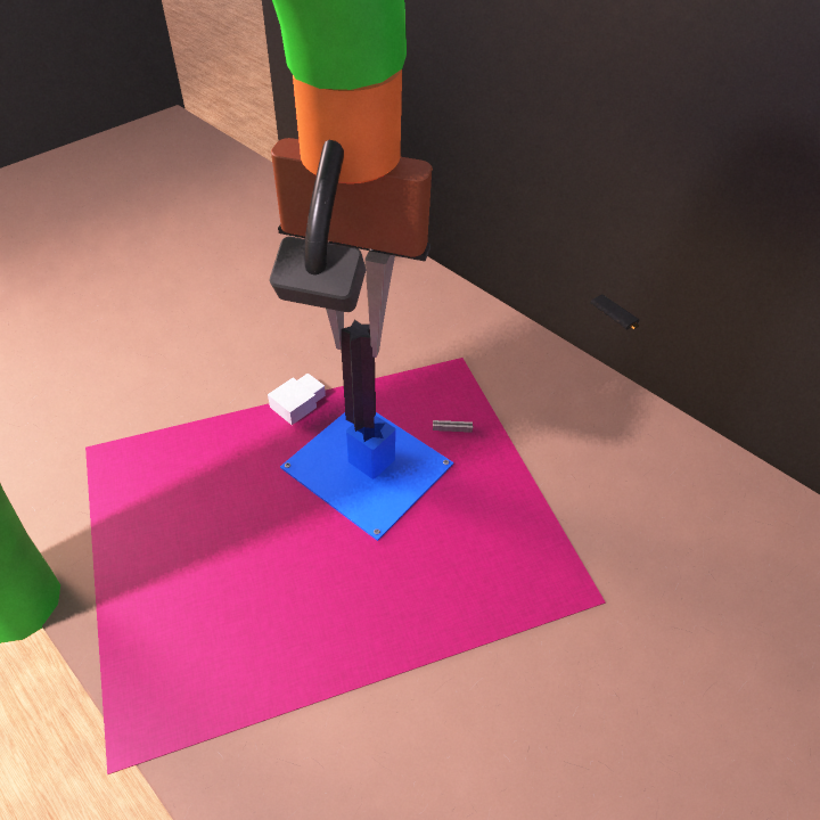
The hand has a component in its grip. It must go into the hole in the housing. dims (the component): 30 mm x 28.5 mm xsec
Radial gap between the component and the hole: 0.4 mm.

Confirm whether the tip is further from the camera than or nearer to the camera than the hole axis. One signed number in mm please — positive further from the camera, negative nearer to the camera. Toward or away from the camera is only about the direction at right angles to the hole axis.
7.0

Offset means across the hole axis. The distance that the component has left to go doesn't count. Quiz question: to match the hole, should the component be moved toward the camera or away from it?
Toward it

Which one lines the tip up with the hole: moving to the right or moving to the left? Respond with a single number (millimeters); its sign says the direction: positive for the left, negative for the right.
-8.4

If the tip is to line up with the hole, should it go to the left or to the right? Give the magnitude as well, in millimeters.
Right, 8.4 mm

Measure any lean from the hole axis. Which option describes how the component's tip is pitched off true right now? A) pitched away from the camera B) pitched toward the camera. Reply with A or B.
B

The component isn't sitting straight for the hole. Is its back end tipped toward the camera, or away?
Away

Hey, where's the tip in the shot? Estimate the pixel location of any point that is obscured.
[361, 421]

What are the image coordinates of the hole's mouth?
[370, 430]

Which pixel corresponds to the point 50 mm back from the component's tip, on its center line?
[360, 383]

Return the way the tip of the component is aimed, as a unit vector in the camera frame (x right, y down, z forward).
[-0.01, 0.70, 0.71]

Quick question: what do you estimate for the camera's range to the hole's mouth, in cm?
67.2 cm

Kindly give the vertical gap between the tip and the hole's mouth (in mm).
4.6 mm

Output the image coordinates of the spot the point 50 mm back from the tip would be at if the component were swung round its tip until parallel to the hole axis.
[360, 385]

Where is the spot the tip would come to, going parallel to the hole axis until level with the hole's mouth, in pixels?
[362, 424]
